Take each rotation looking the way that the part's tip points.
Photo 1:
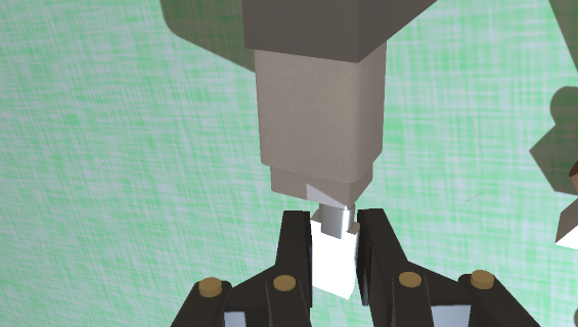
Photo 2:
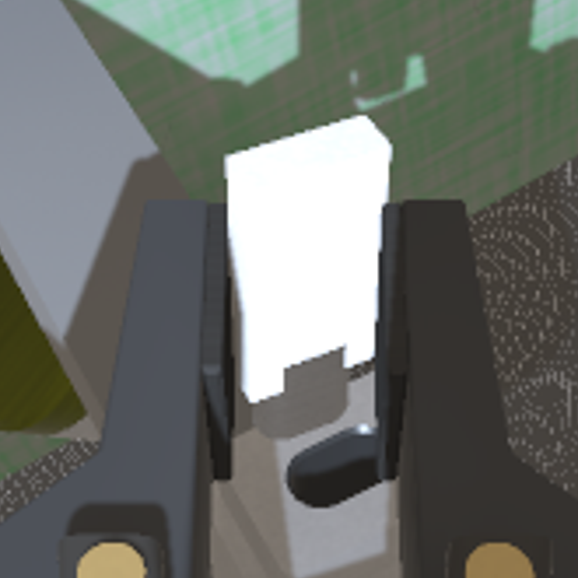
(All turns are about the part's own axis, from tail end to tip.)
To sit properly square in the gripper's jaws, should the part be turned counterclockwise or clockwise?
clockwise

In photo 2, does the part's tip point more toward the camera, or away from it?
away
